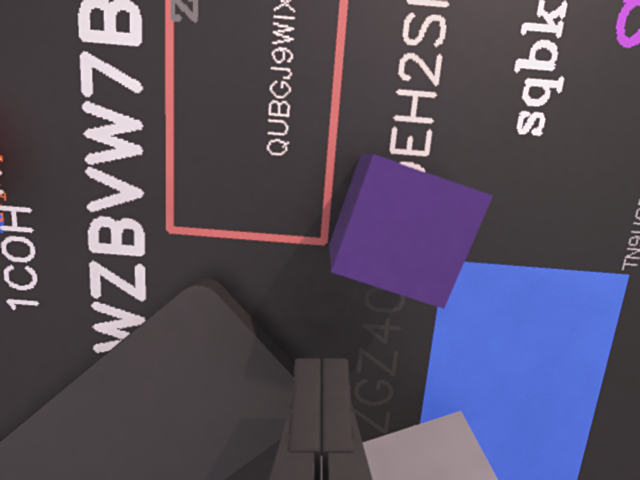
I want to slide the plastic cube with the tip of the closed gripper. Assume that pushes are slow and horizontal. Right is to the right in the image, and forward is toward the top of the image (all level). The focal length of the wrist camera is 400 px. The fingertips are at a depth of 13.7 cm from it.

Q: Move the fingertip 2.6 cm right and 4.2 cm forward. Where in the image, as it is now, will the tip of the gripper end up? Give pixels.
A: [404, 255]

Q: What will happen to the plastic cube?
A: It slides, and turns counterclockwise by about 20° (seen from above).
